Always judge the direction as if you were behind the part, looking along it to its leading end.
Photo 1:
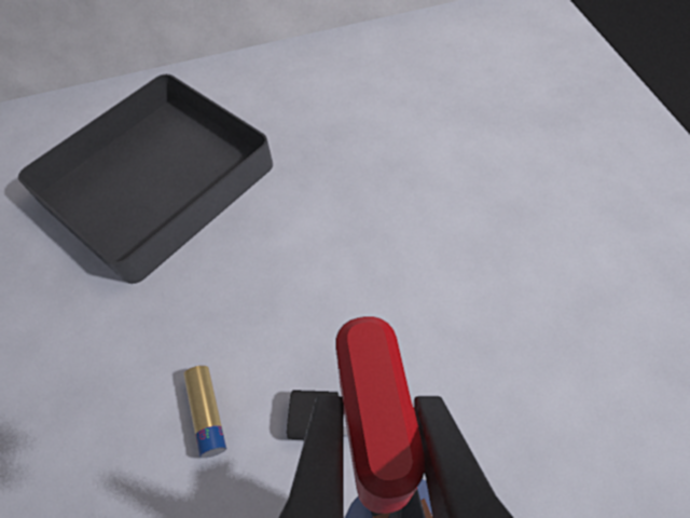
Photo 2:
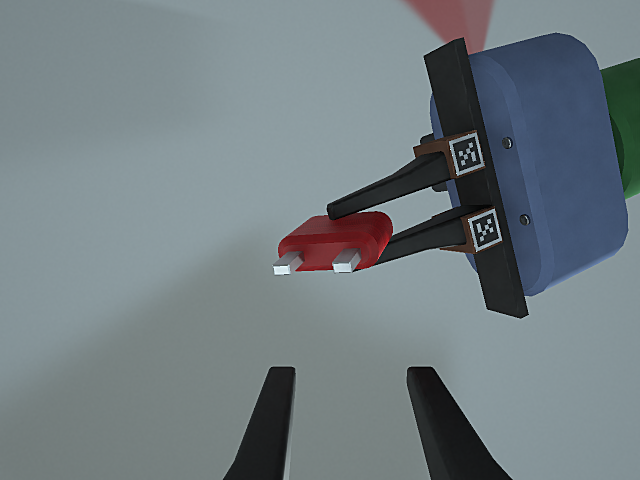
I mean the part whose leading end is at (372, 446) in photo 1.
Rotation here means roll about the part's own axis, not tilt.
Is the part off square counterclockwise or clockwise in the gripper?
Counterclockwise
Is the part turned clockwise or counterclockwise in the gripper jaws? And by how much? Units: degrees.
9° counterclockwise
